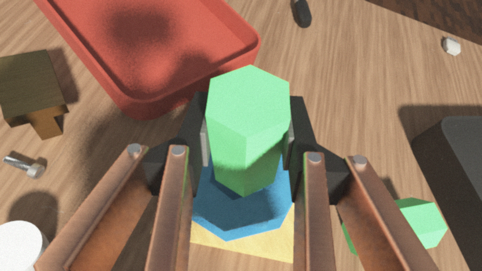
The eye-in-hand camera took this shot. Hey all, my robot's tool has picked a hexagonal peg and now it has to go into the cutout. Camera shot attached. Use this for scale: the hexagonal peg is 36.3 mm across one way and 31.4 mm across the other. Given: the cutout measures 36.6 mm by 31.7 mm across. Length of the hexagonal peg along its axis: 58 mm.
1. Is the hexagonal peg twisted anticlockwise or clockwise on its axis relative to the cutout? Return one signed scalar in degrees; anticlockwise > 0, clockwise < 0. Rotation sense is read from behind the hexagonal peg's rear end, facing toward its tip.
6

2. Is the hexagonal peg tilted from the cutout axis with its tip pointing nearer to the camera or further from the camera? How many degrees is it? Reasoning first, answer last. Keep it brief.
If it were straight, the hexagonal peg would be seen about 27° from end-on
It's seen about 27° from end-on
Its rear end leans 27 - 27 = 0°
So: 0°

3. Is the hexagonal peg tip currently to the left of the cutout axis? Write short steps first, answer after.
Tip at (245,166), cutout at (238,171)
Gap along the axis ≈ 14.7 mm
Pushed straight in, it lands at (244,177)
Its miss has a component of 6.9 px to the right
Scale that way ≈ 1.67 px/mm
Offset = 6.9 / 1.67 = 4.1 mm
So: no

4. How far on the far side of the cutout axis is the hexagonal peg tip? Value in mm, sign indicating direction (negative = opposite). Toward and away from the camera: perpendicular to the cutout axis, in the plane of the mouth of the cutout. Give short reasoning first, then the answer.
Tip at (245,166), cutout at (238,171)
Gap along the axis ≈ 14.7 mm
Pushed straight in, it lands at (244,177)
Its miss has a component of 5.4 px nearer to the camera
Scale that way ≈ 1.52 px/mm
Offset = 5.4 / 1.52 = 3.6 mm
So: -3.6
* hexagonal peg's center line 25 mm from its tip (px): (246,142)
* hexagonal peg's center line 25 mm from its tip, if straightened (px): (246,142)
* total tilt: 0°
